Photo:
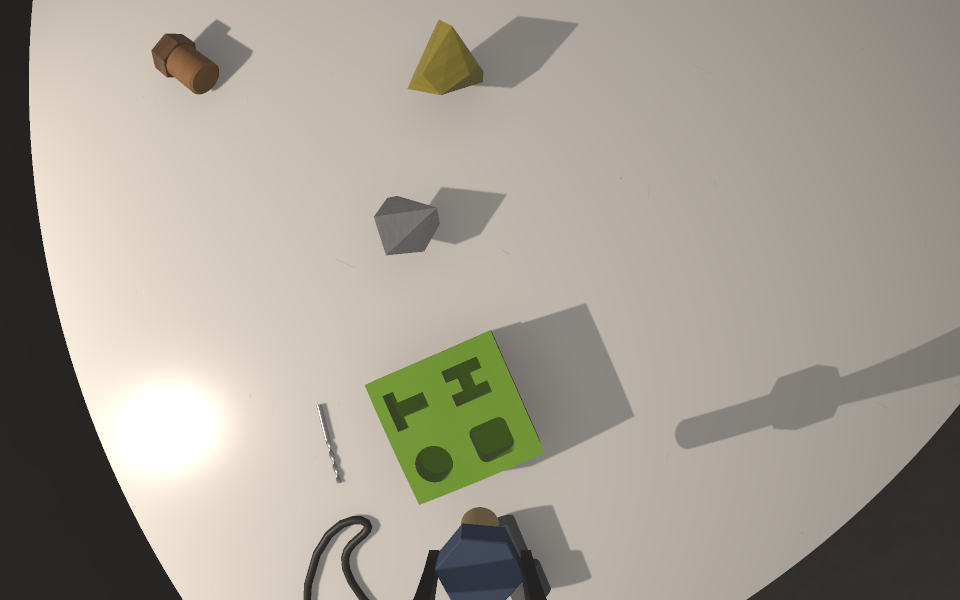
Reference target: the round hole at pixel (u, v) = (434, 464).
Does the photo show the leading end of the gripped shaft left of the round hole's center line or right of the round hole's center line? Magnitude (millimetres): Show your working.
Tip at (479, 524), round hole at (434, 464)
Gap along the axis ≈ 39.1 mm
Pushed straight in, it lands at (479, 498)
Its miss has a component of 51.1 px right
Scale that way ≈ 1.92 px/mm
Offset = 51.1 / 1.92 = 26.6 mm
So: 26.6 mm right
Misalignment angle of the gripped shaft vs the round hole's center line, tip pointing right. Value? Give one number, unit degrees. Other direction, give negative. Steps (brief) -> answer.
Tip at (479, 524)
50 mm back along its center line: (479, 572)
If it were straight, that would be at (479, 572)
The difference has a component of 0.0 px right
At about 2.87 px/mm, that's 0.0 / 2.87 = 0.0 mm
Its tail end leans asin(0.0 / 50) = 0° that way
So: 0
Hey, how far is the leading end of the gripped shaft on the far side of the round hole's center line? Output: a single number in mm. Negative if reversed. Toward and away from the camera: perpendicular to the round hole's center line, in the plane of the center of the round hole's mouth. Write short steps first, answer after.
Tip at (479, 524), round hole at (434, 464)
Gap along the axis ≈ 39.1 mm
Pushed straight in, it lands at (479, 498)
Its miss has a component of 26.0 px away from the camera
Scale that way ≈ 1.8 px/mm
Offset = 26.0 / 1.8 = 14.4 mm
So: 14.4
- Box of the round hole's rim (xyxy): [415, 445, 453, 482]
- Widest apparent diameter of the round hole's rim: 38 px
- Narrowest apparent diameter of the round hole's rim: 36 px
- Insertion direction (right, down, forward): [0.00, 0.11, 0.99]
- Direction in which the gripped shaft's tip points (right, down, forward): [0.00, 0.11, 0.99]
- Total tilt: 0 deg
